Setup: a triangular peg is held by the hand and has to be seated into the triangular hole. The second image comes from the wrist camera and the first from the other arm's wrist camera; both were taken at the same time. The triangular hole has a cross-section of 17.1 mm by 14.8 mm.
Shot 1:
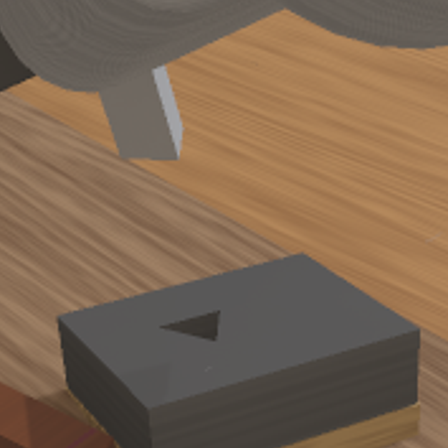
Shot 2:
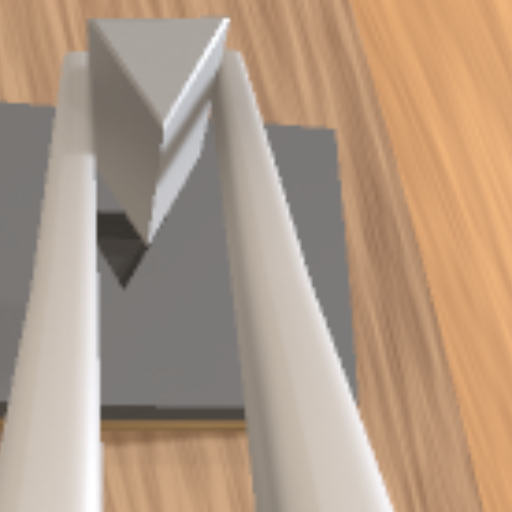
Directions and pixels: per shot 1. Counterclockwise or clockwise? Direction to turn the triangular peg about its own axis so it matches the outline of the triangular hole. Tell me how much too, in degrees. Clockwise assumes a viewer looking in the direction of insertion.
0°

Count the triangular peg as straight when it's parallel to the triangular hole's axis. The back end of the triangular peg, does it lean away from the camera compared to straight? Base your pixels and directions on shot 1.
No

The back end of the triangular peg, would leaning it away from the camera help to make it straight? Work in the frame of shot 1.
Yes

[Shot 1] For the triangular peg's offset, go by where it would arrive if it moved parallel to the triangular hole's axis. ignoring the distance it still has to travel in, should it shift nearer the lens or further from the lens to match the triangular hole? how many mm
further from the lens, 10 mm

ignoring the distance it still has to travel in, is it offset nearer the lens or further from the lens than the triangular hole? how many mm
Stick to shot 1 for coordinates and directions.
nearer the lens, 10 mm

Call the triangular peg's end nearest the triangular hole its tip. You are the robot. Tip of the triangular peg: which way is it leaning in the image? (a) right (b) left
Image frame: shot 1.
a

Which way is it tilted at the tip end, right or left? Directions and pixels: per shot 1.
right

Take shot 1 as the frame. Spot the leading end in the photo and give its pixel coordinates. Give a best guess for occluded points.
[161, 150]

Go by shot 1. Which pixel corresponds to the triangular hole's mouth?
[198, 326]

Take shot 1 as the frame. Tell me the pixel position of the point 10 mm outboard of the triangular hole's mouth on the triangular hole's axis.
[195, 287]

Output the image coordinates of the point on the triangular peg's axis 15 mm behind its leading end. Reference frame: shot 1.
[140, 81]

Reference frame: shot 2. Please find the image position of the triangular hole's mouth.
[122, 238]

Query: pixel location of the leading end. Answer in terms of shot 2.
[145, 186]

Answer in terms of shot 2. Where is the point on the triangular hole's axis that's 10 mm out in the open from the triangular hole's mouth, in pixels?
[137, 221]

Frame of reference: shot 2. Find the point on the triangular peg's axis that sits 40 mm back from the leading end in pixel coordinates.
[160, 59]

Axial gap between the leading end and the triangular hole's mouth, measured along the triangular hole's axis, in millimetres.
45 mm

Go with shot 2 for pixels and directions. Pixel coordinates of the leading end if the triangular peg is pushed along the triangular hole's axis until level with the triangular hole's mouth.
[76, 270]

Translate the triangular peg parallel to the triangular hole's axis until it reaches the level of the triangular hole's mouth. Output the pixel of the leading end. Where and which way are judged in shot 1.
[177, 345]

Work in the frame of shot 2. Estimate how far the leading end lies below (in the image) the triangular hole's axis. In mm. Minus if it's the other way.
7

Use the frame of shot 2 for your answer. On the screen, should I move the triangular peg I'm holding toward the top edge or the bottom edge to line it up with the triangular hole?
top
